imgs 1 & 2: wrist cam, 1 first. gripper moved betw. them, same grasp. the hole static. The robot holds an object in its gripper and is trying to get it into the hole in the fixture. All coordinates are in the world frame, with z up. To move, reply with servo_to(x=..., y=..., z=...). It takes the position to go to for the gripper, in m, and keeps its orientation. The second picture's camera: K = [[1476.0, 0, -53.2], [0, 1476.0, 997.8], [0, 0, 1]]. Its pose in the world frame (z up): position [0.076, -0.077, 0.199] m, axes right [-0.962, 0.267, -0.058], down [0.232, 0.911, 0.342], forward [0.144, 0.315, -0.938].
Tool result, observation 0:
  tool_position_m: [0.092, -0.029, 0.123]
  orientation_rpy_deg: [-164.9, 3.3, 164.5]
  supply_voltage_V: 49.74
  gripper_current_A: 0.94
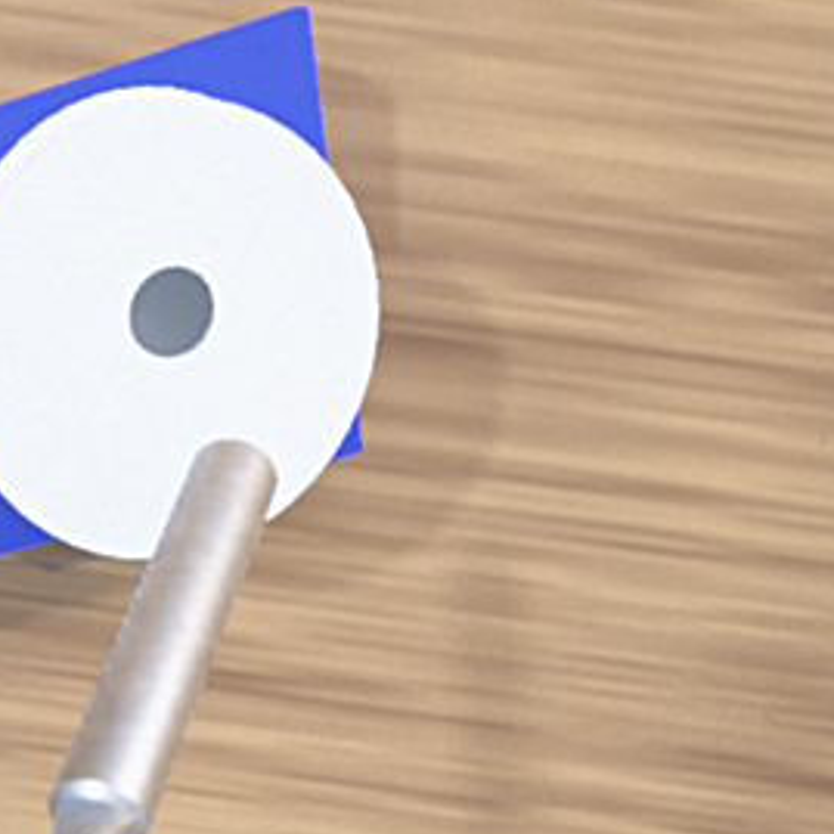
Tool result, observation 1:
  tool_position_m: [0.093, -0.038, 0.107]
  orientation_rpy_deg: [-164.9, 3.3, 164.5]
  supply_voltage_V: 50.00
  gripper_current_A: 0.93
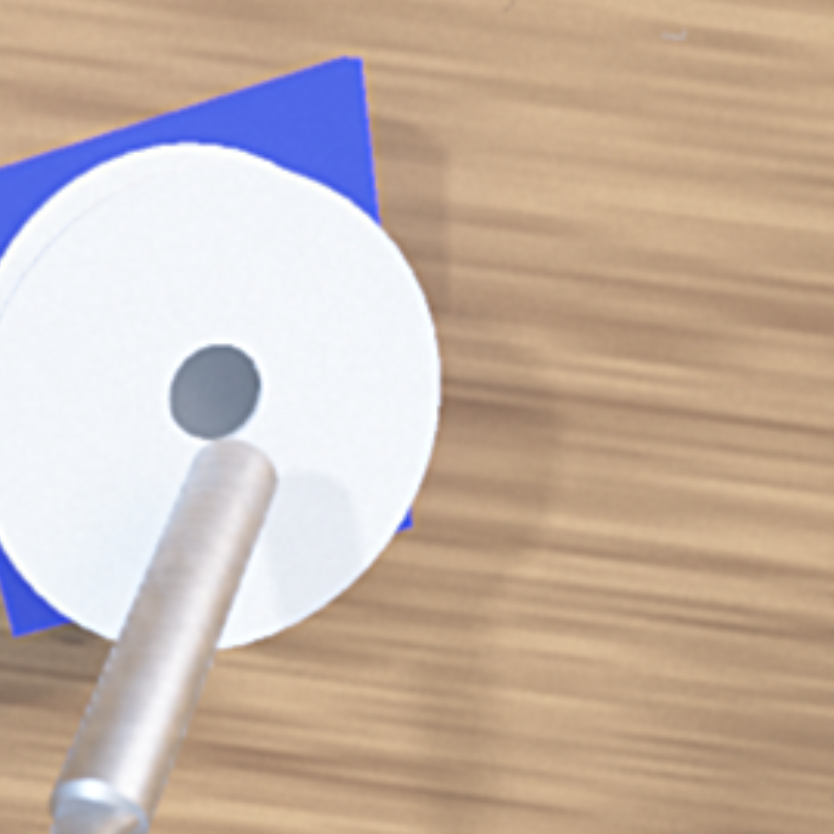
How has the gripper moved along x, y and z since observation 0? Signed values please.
[0.001, -0.009, -0.016]
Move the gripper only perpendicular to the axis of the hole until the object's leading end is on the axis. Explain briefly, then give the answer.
Now at [0.093, -0.038, 0.107]
Move by [-0.001, -0.004, 0.001]
x: 0.093 - 0.001 = 0.092
y: -0.038 - 0.004 = -0.042
z: 0.107 + 0.001 = 0.108
Answer: servo_to(x=0.092, y=-0.042, z=0.108)
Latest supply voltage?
50.00 V
